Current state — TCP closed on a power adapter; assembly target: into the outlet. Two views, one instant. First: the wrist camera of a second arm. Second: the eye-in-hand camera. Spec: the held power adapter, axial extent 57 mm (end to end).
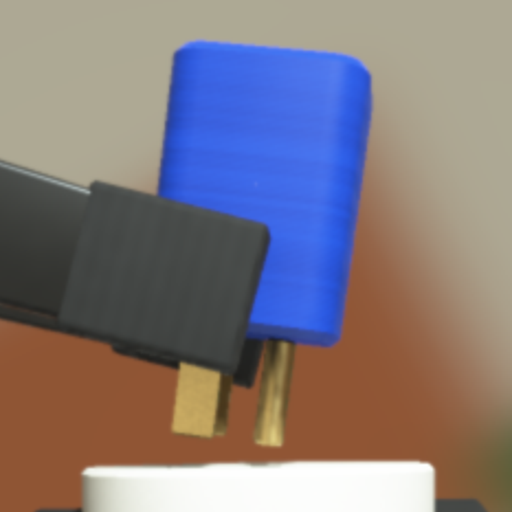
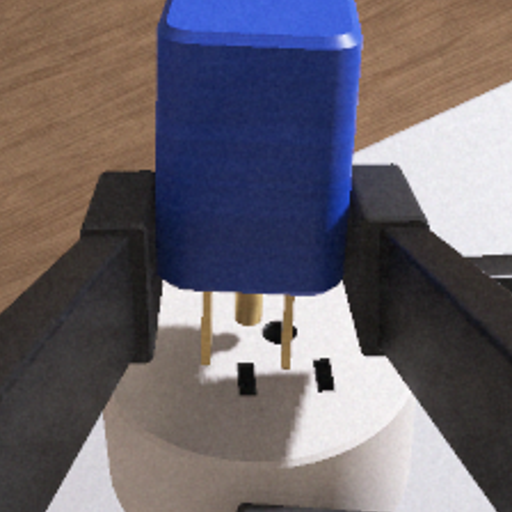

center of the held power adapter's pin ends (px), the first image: (231, 439)
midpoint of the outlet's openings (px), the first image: (232, 466)
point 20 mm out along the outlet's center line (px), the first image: (230, 336)
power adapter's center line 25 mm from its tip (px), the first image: (251, 281)
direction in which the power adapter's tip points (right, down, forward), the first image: [-0.13, 0.99, 0.11]
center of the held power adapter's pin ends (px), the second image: (246, 339)
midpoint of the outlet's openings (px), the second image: (282, 355)
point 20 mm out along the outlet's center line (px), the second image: (282, 260)
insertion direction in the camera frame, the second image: [0.02, 0.84, 0.54]
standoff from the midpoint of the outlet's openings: 4 mm
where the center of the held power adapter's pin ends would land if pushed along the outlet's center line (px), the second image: (247, 359)
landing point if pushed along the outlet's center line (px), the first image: (231, 465)

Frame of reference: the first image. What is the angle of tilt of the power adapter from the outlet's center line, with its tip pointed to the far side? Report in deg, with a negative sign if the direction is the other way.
4

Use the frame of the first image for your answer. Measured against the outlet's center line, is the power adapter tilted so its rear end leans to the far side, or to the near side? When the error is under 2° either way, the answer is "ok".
near side

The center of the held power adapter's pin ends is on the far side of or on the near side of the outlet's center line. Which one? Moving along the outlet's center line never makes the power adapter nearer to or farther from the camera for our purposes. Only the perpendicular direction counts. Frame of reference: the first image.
far side

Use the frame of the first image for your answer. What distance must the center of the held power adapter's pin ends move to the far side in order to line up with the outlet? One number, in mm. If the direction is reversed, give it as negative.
-6

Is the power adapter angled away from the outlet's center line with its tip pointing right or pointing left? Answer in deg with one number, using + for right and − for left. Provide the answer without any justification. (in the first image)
-8

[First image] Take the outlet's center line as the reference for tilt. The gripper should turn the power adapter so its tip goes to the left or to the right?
So the tip goes to the right.

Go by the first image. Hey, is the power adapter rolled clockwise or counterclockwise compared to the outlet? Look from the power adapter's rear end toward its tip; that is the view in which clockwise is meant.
clockwise
